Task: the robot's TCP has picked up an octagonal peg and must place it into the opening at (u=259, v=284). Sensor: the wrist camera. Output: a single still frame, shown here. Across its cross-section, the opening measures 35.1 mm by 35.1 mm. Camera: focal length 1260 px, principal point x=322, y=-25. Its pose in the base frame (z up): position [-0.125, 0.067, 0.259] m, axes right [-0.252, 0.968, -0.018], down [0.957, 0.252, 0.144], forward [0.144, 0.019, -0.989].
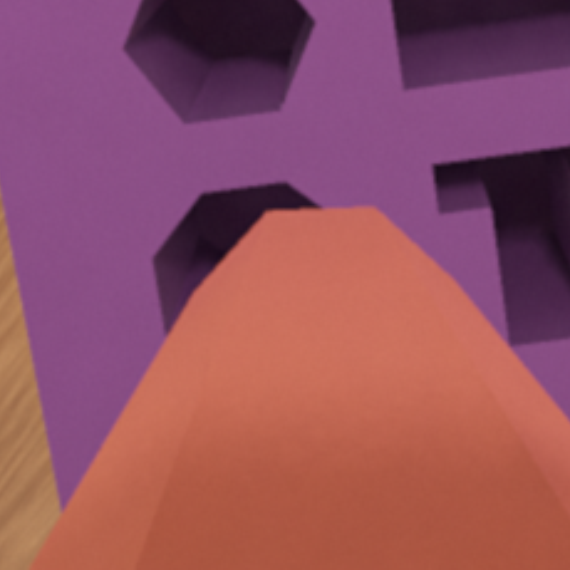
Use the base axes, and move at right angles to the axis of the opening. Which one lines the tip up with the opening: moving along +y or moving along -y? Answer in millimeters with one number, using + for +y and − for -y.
-9.1
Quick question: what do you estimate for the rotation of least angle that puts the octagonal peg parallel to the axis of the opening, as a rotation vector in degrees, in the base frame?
[-2, 14, 0]
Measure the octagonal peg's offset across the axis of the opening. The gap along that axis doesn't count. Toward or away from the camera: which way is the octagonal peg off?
Toward the camera
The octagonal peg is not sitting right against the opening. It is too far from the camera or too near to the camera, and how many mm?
Too near to the camera, by 12.5 mm.
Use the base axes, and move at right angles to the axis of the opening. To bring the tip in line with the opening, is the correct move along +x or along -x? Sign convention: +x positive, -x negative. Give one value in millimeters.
13.9
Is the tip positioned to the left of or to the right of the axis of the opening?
right
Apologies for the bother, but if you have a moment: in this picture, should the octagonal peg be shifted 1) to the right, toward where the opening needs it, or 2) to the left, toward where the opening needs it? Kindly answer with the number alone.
2
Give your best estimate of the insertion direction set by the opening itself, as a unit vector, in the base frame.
[0.00, 0.00, -1.00]
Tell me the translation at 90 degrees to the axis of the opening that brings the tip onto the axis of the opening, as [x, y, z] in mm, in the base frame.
[13.9, -9.1, 0.0]
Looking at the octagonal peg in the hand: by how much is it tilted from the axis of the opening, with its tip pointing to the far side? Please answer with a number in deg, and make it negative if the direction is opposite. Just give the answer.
14.1
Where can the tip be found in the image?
x=326, y=341
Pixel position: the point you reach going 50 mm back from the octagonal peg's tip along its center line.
x=334, y=442
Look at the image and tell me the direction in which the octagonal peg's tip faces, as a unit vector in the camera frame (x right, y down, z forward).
[-0.01, 0.10, 0.99]
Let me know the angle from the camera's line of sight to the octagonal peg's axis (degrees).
10.5°
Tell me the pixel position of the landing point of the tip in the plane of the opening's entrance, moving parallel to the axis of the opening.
x=330, y=222
